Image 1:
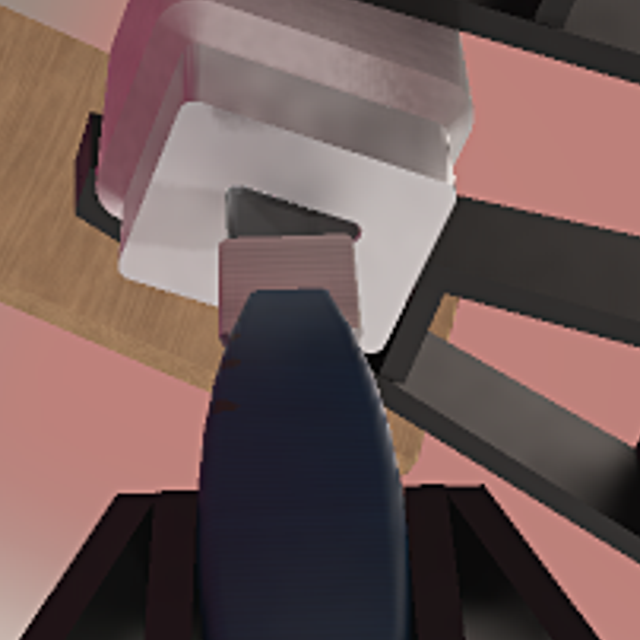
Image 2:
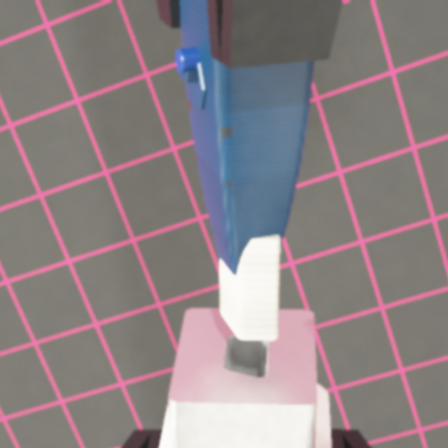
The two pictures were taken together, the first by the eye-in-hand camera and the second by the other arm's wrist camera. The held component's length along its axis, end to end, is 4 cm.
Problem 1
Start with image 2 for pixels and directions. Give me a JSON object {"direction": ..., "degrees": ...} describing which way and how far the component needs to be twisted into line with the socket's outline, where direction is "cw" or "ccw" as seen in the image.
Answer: {"direction": "cw", "degrees": 22.4}
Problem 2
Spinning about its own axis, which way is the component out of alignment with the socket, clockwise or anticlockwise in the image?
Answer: It's out anticlockwise.
